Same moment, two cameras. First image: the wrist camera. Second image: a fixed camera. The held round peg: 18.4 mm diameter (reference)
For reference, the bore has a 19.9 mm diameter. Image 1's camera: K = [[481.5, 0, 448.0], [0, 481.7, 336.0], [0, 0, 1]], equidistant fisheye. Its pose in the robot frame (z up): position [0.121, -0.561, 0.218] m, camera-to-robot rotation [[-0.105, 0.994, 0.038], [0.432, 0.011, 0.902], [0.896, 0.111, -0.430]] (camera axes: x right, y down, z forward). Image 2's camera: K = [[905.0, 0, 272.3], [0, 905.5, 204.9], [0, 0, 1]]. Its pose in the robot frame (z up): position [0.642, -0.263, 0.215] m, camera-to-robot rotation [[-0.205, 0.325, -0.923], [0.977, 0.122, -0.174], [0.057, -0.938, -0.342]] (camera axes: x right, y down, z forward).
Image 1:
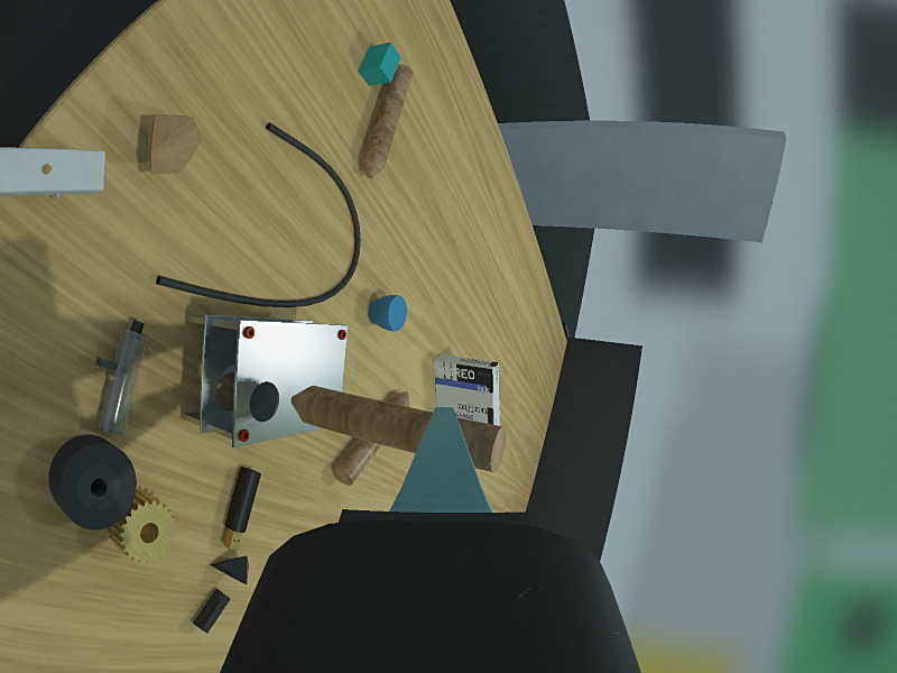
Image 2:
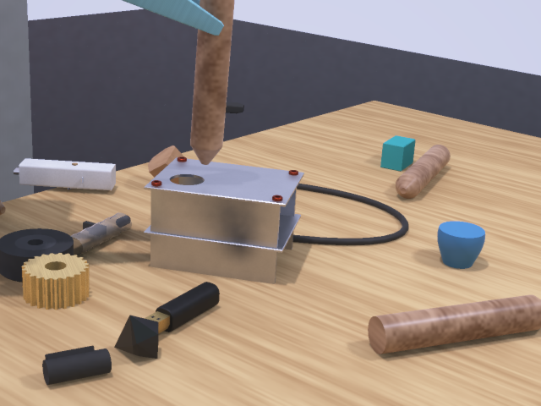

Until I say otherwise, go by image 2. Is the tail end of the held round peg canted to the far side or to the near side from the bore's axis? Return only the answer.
near side
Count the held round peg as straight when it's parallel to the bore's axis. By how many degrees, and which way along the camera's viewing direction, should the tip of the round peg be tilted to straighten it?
1.7° toward the camera
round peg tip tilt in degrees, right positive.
-2.3
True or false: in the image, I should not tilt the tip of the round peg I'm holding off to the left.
True
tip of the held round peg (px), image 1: [293, 399]
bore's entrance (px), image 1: [264, 401]
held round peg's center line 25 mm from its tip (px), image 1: [334, 410]
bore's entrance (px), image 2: [187, 179]
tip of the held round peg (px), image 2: [205, 163]
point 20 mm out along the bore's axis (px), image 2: [187, 145]
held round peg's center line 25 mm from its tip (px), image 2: [208, 121]
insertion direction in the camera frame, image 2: [-0.06, 0.94, 0.34]
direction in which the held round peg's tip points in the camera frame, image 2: [-0.10, 0.93, 0.37]
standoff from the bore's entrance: 10.2 mm
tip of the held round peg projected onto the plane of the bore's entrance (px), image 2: [204, 180]
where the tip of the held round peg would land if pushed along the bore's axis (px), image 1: [279, 395]
